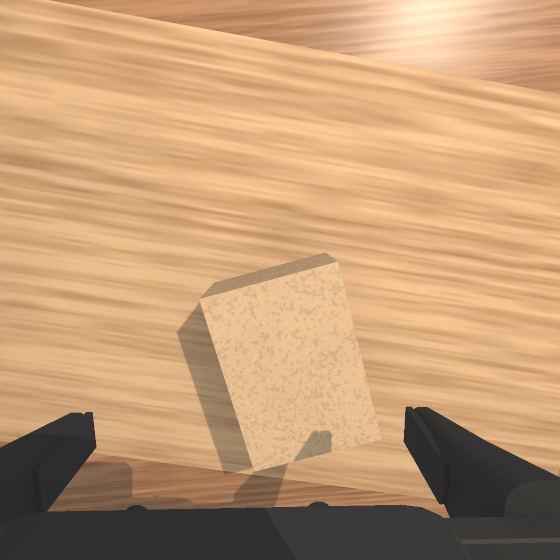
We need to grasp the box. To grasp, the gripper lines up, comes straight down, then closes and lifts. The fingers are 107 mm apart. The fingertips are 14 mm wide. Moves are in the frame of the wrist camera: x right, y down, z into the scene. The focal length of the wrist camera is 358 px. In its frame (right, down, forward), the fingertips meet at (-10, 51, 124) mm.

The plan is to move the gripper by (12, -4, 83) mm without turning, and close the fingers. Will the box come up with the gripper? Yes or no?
Yes

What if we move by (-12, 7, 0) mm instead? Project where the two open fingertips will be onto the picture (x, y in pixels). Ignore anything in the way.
(59, 448) and (368, 443)

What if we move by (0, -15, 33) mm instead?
(134, 364) and (378, 360)

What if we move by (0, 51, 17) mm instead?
(117, 542) and (389, 537)

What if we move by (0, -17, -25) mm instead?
(49, 404) and (434, 398)

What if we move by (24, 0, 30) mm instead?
(186, 400) and (434, 396)

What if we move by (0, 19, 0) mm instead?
(95, 485) and (404, 479)

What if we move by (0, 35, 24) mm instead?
(125, 489) and (383, 484)
